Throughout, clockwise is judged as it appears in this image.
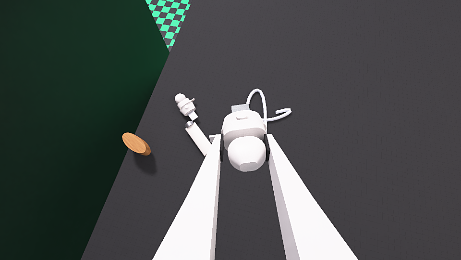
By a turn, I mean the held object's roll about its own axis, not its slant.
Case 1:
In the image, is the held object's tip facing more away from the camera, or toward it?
away
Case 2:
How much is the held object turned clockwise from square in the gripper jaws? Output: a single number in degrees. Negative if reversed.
-7
